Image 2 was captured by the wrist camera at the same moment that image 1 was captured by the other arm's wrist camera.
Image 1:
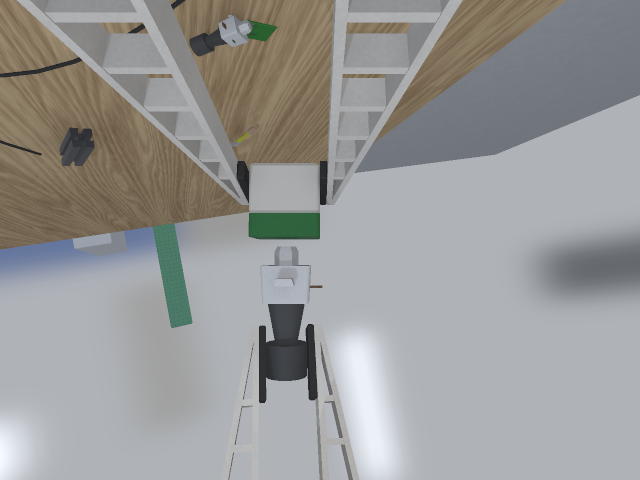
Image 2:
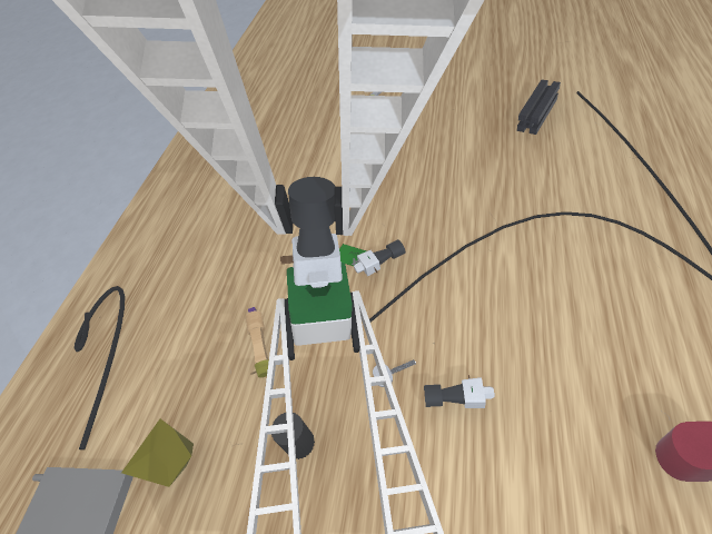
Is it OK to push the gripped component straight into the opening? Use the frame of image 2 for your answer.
Yes. It's lined up and straight, so guide it straight in.

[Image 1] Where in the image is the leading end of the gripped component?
x=286, y=246

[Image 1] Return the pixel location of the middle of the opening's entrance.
x=286, y=237

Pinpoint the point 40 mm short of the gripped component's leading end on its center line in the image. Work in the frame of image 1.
x=286, y=362

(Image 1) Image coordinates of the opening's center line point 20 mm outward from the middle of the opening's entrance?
x=286, y=295

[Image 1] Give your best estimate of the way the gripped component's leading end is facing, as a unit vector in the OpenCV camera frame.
[0.00, -1.00, 0.04]

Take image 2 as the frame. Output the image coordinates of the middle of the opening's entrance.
x=318, y=286

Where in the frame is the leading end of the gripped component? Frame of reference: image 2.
x=318, y=281

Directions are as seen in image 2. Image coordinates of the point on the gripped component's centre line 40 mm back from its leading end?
x=312, y=200

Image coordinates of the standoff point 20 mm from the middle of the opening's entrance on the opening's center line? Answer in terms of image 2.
x=316, y=251

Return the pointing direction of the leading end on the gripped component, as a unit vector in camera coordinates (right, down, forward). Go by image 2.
[-0.03, 0.64, 0.77]

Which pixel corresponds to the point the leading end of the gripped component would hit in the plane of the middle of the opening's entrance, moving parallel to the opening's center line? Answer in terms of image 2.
x=318, y=286

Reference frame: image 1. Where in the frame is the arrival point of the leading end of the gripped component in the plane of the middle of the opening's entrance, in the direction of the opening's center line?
x=286, y=237
